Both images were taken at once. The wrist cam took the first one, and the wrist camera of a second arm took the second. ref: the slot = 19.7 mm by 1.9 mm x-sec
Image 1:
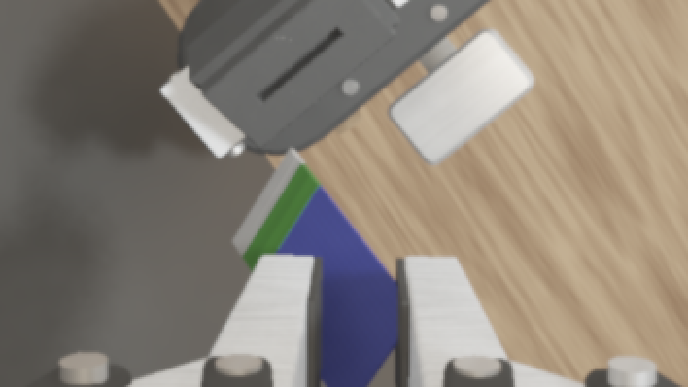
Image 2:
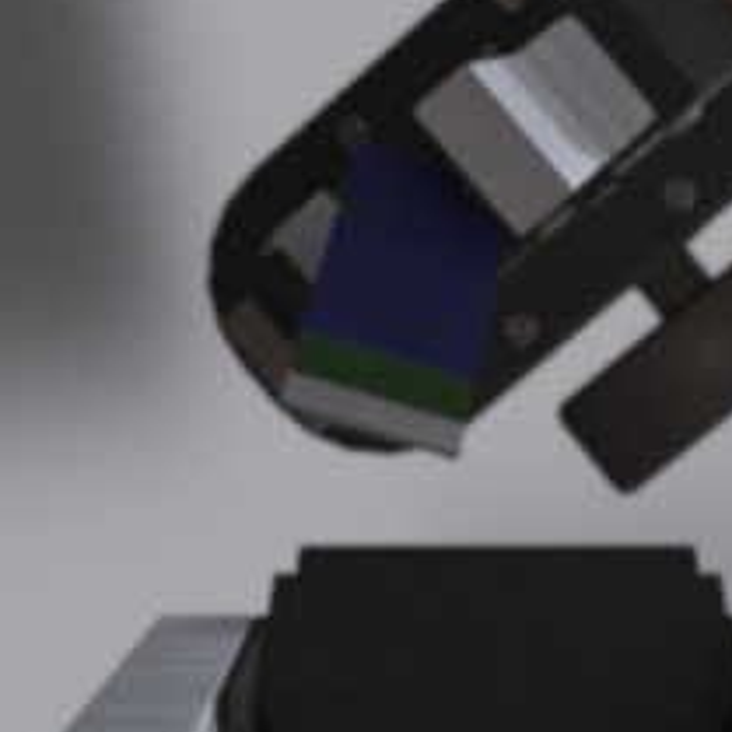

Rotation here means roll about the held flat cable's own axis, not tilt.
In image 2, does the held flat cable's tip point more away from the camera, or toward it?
toward

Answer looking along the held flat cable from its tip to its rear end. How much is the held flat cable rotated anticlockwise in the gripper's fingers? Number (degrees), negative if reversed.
36
